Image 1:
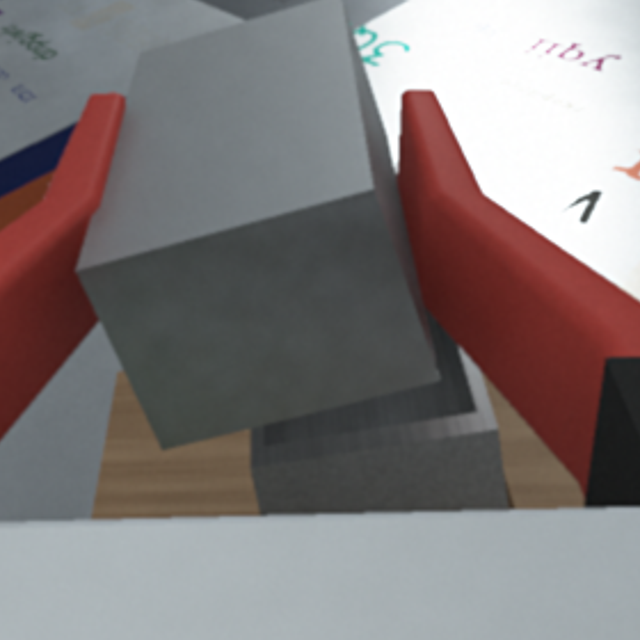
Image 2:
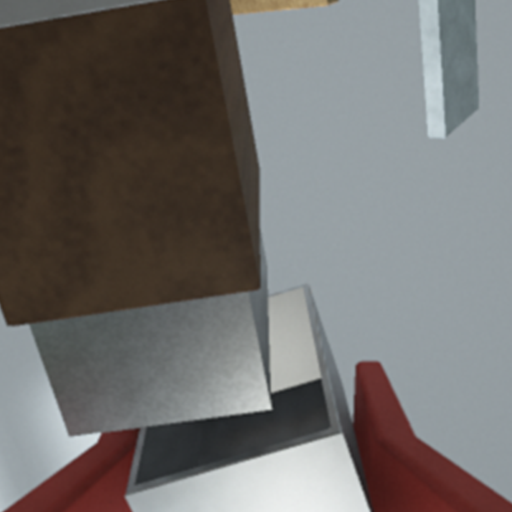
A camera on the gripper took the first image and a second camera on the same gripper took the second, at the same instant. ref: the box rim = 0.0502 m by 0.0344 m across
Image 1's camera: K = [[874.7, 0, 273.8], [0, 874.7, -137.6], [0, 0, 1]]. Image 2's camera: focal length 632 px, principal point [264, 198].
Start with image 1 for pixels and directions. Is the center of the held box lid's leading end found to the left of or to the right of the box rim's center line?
Left

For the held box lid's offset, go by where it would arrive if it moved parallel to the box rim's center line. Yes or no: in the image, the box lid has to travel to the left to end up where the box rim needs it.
No

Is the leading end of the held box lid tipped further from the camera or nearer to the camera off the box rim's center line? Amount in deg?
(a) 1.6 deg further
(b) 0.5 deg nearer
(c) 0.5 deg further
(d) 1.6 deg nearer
a

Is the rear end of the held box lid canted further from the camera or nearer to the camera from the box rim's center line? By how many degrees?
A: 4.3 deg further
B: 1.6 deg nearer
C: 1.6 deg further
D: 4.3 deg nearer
B

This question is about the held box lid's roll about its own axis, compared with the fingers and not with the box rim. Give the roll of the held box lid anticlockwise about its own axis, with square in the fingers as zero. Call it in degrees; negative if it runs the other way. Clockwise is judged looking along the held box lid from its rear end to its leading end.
-1.1

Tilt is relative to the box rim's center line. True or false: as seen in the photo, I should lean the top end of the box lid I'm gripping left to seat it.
False

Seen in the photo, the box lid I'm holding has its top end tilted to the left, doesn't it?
Yes

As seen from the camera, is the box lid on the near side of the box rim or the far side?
far

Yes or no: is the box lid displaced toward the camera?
No

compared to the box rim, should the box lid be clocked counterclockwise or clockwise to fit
counterclockwise

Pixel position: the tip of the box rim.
[352, 311]

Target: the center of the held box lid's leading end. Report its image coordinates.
[295, 267]

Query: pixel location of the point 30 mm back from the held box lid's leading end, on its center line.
[235, 113]

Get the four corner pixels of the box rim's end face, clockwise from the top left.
[249, 228], [426, 200], [498, 428], [249, 468]

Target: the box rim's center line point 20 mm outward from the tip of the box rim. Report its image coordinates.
[335, 207]

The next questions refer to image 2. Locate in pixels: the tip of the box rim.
[185, 336]

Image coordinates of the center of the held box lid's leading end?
[233, 369]

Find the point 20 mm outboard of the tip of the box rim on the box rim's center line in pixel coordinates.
[204, 414]

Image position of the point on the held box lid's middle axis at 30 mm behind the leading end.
[276, 476]

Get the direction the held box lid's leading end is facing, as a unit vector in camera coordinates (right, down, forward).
[-0.31, -0.89, -0.32]

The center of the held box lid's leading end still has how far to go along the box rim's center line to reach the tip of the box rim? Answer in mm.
9.9 mm

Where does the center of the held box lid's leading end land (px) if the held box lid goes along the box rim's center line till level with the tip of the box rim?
[224, 329]

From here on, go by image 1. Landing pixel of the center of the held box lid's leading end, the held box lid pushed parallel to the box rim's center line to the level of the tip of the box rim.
[304, 317]
